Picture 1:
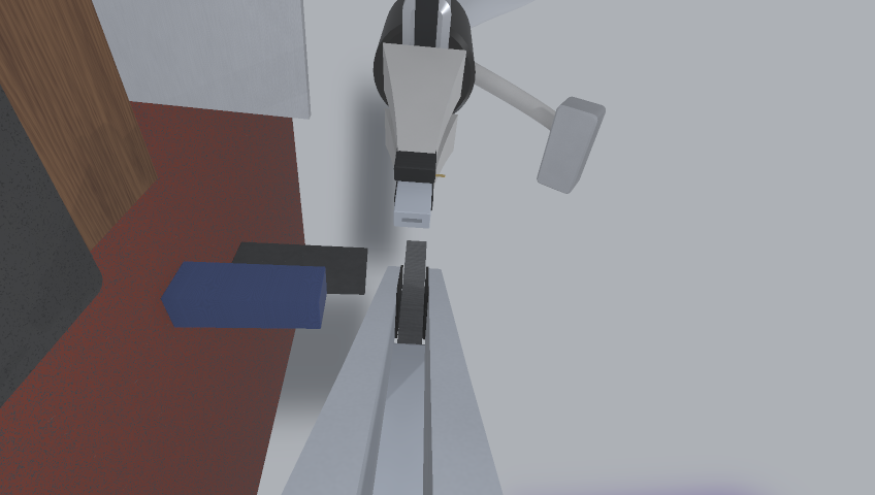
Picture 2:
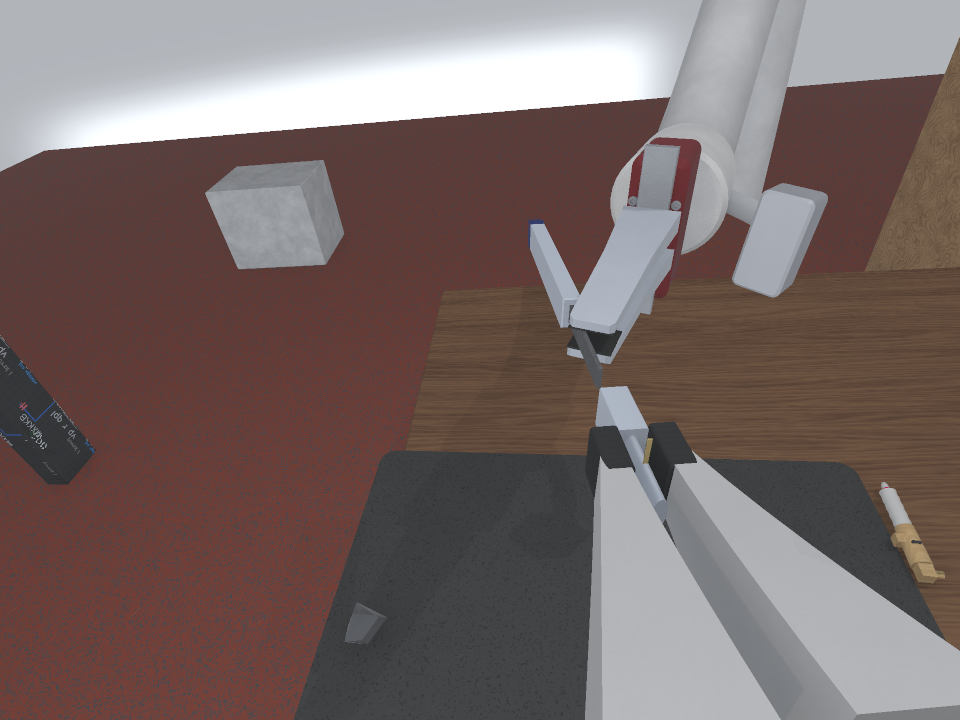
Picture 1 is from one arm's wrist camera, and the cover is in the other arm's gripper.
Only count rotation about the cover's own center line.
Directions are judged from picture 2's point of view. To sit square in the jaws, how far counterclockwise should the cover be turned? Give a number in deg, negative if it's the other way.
0
